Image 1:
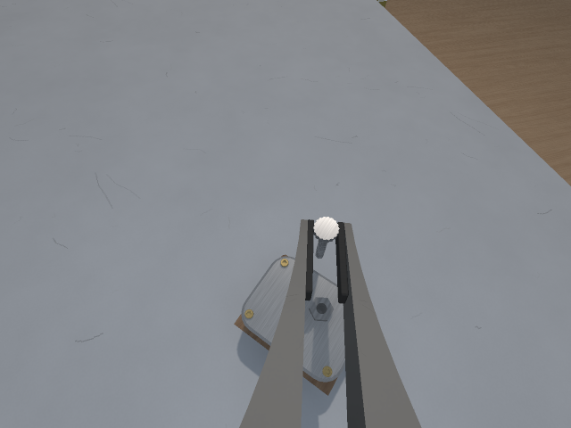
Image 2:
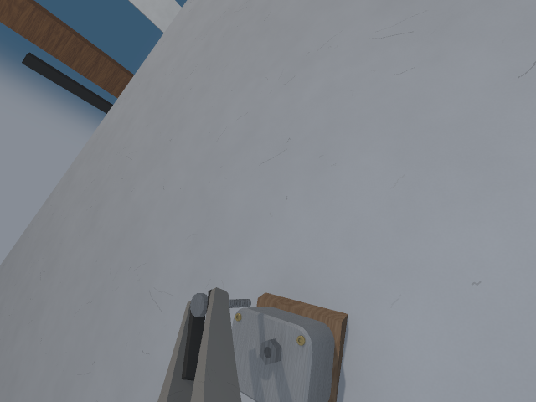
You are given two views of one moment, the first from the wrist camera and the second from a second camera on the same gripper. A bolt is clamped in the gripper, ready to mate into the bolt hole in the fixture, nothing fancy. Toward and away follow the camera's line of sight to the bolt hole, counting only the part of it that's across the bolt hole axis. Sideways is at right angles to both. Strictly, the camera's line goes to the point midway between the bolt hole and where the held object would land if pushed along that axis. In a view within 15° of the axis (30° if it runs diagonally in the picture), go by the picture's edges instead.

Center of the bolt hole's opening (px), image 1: x=321, y=308
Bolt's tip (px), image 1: x=319, y=254
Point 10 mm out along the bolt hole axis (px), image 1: x=323, y=305
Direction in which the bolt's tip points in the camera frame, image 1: [0.03, 0.44, 0.90]
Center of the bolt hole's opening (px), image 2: x=267, y=352
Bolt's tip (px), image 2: x=248, y=302
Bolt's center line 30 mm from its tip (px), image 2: x=201, y=304
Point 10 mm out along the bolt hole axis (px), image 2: x=253, y=356
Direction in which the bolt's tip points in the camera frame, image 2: [0.63, 0.25, 0.73]
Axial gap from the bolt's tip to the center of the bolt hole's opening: 4 mm
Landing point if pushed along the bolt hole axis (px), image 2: x=253, y=302
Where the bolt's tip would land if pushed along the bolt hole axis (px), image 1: x=318, y=257

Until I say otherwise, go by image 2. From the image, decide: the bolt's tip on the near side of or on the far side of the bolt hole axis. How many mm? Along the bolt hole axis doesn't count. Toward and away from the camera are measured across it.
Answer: Far side, 6 mm

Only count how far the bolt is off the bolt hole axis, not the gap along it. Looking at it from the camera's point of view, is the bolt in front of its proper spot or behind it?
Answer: behind

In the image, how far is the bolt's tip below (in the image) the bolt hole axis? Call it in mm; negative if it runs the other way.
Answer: -23

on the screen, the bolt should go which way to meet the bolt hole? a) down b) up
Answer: a
